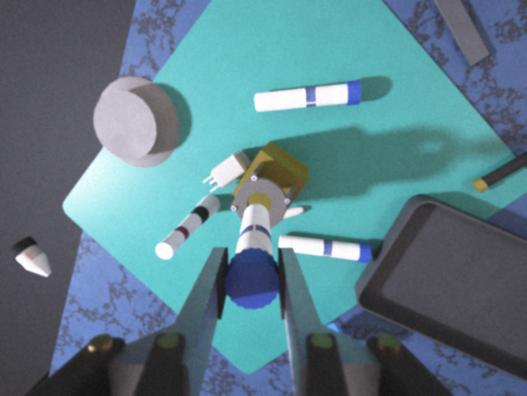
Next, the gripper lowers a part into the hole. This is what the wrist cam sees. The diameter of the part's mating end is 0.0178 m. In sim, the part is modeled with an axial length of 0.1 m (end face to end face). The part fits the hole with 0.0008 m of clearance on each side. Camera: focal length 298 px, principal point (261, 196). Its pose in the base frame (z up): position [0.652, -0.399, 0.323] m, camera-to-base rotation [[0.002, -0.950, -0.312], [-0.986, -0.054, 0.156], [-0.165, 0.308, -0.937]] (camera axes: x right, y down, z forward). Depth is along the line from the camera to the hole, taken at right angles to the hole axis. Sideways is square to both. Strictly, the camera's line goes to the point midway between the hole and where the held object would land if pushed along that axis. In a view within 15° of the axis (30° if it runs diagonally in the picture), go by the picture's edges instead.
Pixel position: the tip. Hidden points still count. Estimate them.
(256, 215)
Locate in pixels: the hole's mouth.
(259, 203)
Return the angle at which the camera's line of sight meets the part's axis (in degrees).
16 degrees
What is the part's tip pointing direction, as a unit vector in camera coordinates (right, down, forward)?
[0.00, -0.21, 0.98]
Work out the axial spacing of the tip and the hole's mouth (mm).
18.3 mm
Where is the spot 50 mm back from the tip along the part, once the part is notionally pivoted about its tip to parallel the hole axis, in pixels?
(240, 248)
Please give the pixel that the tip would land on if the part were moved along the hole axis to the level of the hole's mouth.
(260, 206)
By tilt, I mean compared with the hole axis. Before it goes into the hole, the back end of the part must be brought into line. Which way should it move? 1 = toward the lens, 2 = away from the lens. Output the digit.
2
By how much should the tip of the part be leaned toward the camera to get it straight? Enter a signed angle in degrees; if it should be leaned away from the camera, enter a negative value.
9°
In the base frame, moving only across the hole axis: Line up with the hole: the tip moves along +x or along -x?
+x
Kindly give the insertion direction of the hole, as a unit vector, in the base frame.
[0.00, 0.00, -1.00]
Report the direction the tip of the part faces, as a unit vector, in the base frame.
[-0.10, 0.16, -0.98]
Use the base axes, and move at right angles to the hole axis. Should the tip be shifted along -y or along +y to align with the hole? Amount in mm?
+y, 1.3 mm
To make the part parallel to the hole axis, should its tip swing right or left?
Right
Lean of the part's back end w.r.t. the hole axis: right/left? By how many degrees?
Right, 6 degrees
